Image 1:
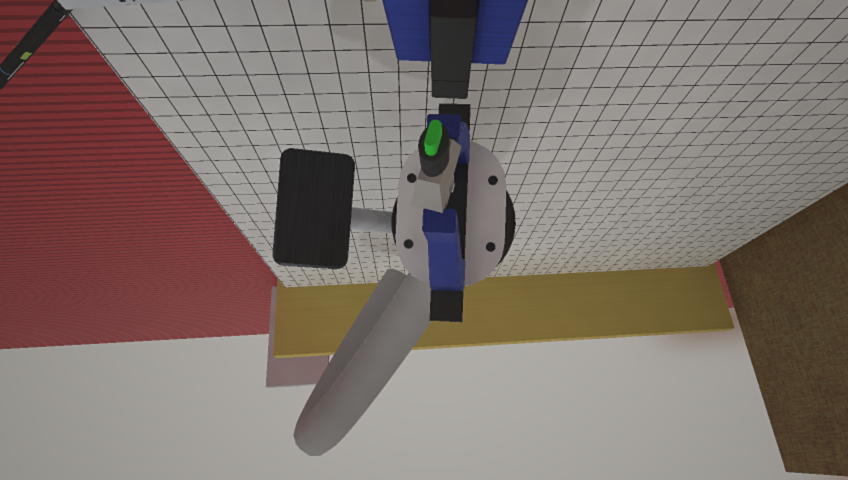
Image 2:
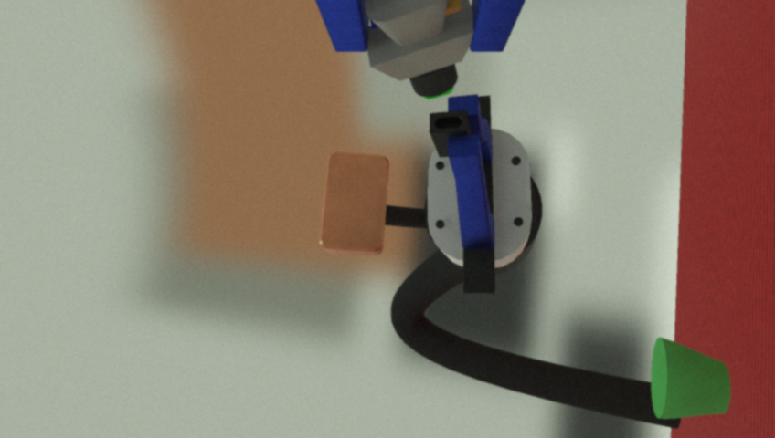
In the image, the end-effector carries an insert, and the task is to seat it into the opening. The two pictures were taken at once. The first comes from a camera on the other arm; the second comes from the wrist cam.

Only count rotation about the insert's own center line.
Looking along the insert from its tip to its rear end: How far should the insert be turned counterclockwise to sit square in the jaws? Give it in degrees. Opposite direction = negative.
12
